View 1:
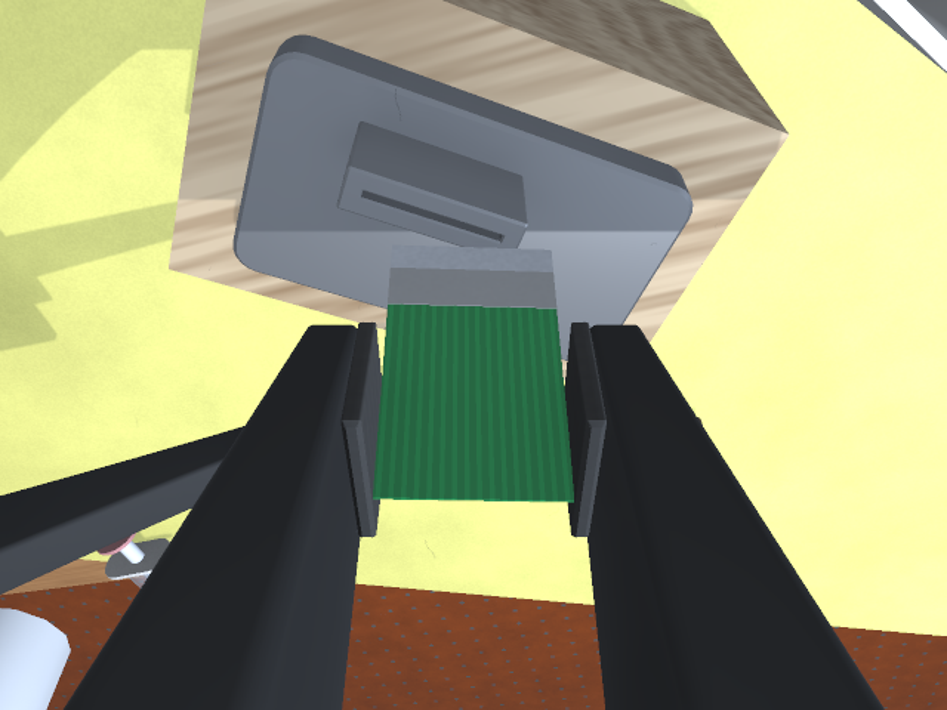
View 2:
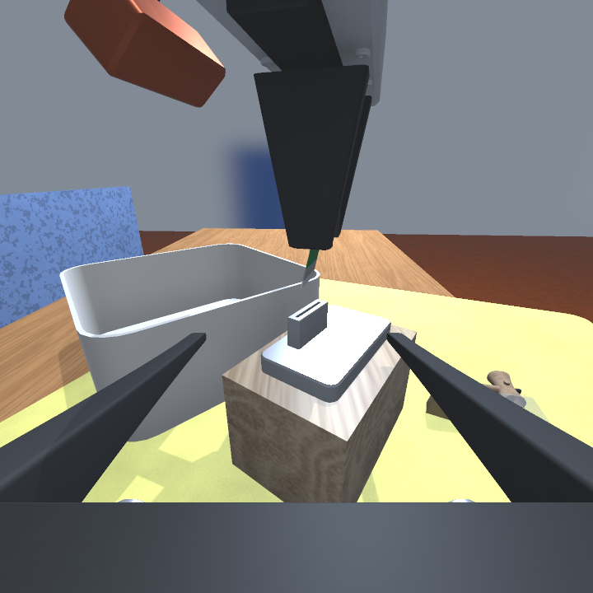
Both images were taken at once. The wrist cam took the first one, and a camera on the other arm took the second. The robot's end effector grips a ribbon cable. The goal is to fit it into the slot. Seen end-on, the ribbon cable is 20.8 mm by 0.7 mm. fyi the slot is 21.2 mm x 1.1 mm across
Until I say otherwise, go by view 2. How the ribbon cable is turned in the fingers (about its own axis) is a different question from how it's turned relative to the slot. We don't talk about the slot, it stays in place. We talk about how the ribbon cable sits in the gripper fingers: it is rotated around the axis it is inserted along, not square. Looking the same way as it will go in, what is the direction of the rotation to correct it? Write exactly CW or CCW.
CCW
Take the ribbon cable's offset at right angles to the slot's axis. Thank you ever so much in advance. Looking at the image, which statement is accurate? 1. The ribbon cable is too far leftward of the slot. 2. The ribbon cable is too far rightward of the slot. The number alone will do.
1
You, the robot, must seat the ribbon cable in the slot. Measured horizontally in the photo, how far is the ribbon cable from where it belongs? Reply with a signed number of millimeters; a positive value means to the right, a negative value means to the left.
-1 mm
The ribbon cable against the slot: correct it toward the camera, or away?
toward the camera
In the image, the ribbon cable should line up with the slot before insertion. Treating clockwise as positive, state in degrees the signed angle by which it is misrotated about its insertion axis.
-17°
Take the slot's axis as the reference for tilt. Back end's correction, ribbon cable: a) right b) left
b
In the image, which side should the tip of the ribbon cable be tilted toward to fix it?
Right
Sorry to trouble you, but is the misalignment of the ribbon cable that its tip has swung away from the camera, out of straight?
Yes
